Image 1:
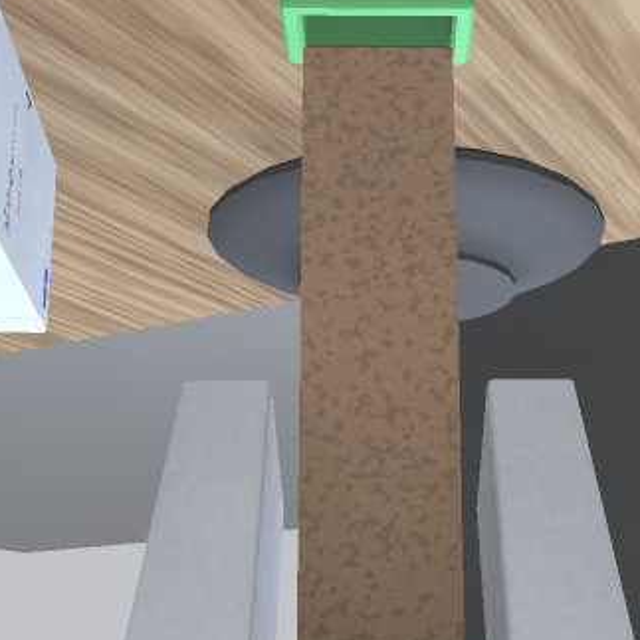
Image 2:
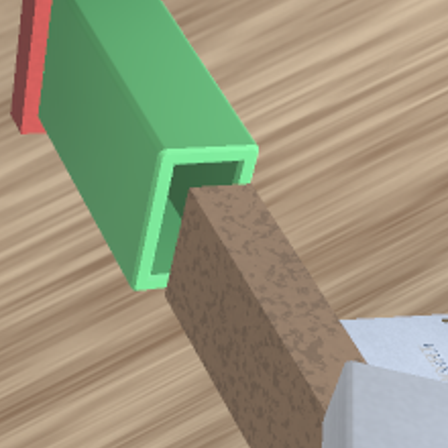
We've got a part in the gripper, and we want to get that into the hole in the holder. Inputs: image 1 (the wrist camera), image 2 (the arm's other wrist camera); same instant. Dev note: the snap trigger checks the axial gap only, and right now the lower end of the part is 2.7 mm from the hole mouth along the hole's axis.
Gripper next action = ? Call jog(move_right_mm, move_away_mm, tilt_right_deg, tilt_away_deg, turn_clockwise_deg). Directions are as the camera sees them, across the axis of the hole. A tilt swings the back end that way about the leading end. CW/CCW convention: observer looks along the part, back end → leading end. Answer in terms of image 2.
jog(-0.1, 0.0, 0, 0, 0)
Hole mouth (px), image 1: [377, 37]
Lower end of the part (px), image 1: [378, 59]
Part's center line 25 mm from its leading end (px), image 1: [379, 276]
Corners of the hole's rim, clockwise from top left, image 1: [301, 17], [453, 18], [449, 55], [305, 54]
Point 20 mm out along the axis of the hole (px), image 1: [378, 207]
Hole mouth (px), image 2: [194, 222]
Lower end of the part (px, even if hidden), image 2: [204, 236]
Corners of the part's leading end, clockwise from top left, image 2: [191, 188], [241, 184], [216, 281], [168, 286]
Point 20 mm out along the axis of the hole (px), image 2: [266, 342]
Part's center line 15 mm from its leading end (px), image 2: [258, 326]
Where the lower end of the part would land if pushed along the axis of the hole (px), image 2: [195, 221]
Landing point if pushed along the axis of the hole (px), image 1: [378, 37]
